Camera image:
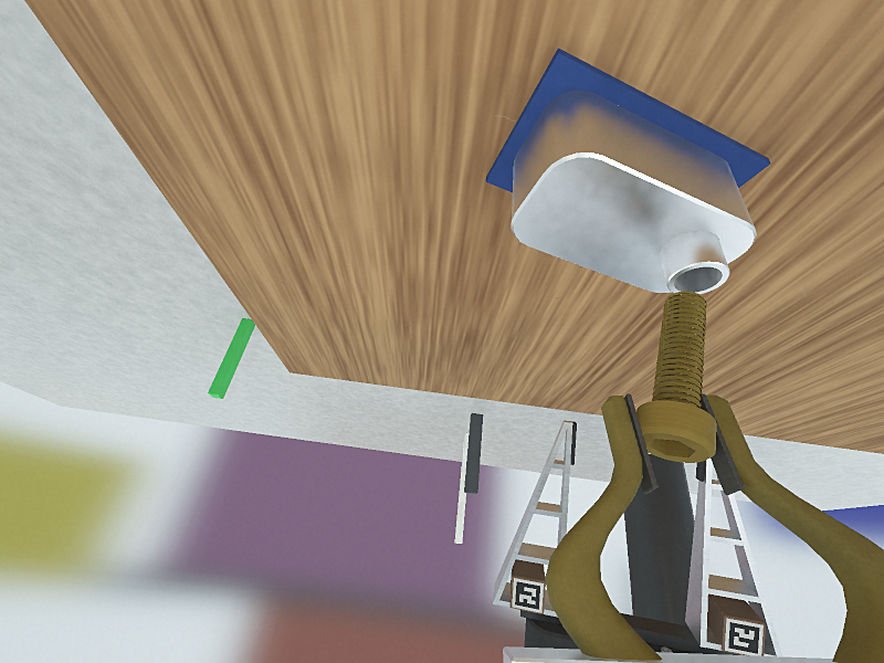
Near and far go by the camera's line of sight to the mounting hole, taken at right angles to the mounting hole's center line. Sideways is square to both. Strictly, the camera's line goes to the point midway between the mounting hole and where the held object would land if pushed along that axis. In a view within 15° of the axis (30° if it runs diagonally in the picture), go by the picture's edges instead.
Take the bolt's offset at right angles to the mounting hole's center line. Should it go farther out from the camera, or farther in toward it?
Farther in toward the camera, 2 mm.
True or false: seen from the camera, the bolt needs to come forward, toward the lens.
True
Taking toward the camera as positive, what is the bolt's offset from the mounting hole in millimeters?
-2 mm
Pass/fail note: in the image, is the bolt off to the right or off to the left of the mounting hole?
Off to the left
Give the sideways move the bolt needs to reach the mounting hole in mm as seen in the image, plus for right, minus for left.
+5 mm
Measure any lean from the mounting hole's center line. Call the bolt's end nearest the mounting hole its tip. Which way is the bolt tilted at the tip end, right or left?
Right
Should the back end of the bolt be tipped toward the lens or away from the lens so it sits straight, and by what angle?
Away from the lens, 11°
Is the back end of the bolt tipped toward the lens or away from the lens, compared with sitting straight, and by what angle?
Toward the lens, 11°
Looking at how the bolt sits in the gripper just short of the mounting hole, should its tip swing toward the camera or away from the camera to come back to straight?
Its tip should swing 11° toward the camera.
